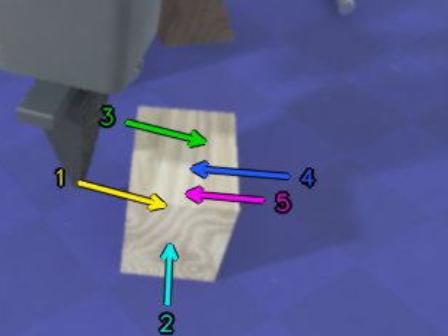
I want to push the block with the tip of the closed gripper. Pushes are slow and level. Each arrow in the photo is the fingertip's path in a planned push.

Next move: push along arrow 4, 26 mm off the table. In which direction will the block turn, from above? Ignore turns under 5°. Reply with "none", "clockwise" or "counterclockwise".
counterclockwise
